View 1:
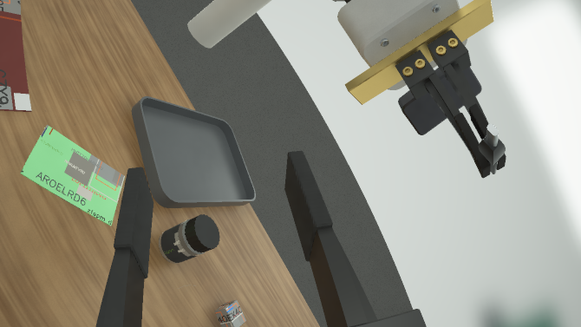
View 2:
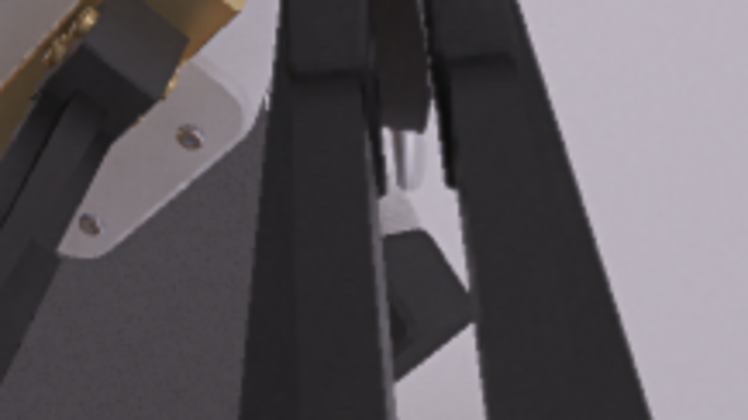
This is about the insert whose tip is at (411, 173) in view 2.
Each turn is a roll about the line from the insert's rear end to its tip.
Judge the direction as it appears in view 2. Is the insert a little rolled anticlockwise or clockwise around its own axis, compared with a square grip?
Clockwise
